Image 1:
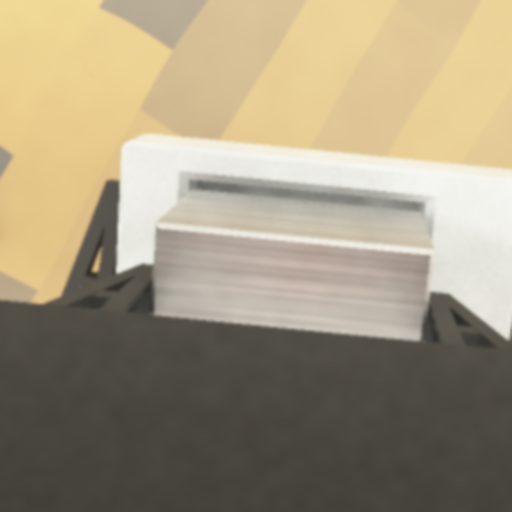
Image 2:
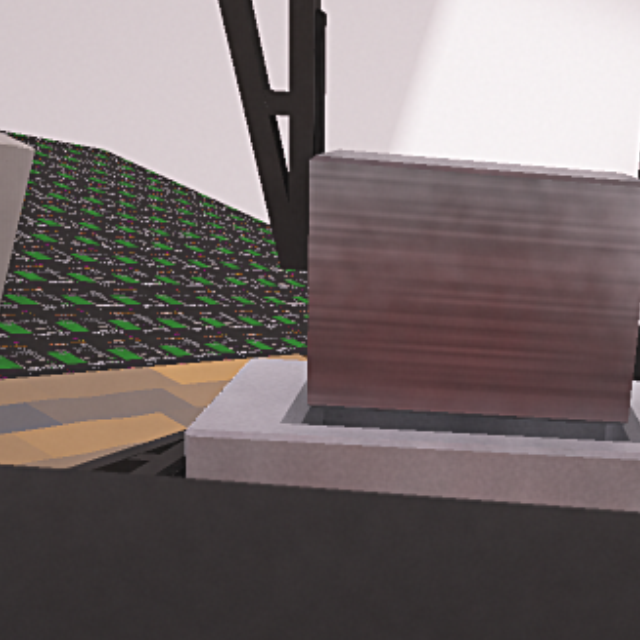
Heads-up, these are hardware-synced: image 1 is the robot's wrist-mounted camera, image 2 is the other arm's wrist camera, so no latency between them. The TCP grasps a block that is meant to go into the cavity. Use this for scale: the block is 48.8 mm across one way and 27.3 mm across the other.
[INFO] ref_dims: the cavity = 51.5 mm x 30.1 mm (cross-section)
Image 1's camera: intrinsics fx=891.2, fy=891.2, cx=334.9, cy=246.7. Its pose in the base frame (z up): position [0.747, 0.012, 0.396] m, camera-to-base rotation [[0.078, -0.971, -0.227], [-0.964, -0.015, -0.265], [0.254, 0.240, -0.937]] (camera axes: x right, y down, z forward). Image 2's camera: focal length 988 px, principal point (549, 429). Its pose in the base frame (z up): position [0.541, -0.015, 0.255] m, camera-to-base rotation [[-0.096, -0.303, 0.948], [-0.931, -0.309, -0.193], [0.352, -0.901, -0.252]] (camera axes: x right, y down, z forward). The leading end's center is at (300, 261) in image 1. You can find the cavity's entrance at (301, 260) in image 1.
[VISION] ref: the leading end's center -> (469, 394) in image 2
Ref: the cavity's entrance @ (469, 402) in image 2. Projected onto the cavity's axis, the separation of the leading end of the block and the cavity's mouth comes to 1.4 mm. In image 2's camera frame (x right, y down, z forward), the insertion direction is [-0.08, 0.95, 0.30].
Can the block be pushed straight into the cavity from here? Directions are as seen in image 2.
Yes. It's lined up and straight, so guide it straight in.
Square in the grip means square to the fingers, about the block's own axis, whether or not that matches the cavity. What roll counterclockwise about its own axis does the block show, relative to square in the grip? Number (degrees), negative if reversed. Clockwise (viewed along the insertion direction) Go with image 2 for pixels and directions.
0.0
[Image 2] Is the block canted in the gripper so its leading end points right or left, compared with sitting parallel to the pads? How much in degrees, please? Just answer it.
0.0 deg
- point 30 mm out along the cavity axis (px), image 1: (291, 299)
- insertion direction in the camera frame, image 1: [0.02, -0.23, 0.97]
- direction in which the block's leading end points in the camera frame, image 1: [0.02, -0.23, 0.97]
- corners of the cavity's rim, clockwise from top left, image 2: (324, 370), (610, 387), (636, 438), (296, 420)
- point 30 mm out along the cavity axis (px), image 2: (480, 219)
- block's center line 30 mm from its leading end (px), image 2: (480, 210)
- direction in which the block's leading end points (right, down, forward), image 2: [-0.08, 0.95, 0.30]
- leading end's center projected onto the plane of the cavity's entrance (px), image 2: (469, 402)
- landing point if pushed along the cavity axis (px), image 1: (301, 260)
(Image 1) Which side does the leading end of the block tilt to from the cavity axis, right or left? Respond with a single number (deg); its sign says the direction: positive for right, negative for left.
0.0
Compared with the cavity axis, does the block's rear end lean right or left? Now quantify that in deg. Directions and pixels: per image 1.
0.0 deg
